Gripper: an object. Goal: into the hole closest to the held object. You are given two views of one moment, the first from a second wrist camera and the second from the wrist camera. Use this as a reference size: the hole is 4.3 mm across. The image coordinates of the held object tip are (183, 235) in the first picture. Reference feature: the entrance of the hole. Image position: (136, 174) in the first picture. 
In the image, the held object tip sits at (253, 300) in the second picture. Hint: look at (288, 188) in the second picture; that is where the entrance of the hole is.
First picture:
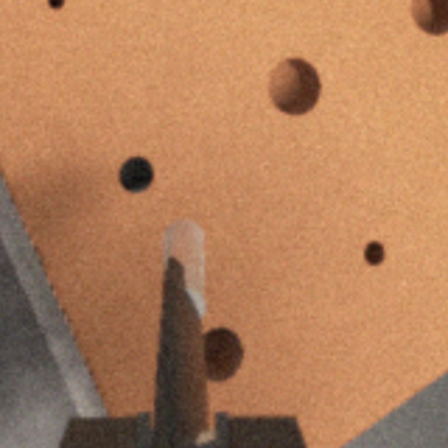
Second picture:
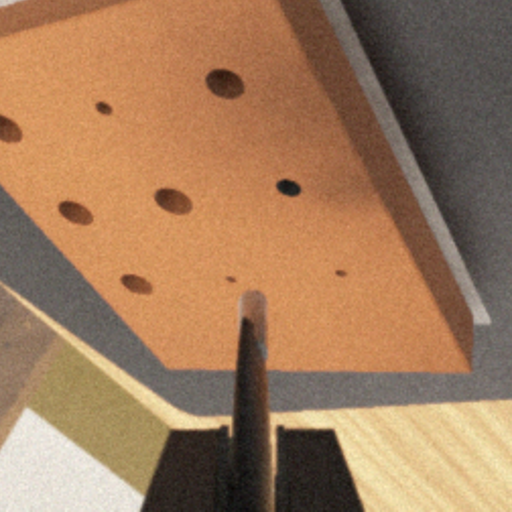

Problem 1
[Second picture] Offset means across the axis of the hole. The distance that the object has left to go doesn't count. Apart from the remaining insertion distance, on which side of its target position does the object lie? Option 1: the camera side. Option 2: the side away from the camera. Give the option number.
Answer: 1

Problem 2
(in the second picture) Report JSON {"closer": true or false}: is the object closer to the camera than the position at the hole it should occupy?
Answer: {"closer": true}

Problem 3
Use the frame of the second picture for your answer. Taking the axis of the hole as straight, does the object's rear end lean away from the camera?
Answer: no

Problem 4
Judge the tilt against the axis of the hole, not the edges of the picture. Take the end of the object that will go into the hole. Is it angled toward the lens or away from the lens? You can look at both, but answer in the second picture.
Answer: Away from the lens

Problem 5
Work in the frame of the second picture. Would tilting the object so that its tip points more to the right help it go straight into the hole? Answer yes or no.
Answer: yes
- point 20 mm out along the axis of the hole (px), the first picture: (177, 194)
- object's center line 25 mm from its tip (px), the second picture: (252, 457)
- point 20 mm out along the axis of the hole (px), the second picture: (257, 300)
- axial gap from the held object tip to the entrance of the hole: 22 mm
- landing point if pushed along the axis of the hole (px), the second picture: (288, 173)
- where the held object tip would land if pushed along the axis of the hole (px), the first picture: (136, 205)
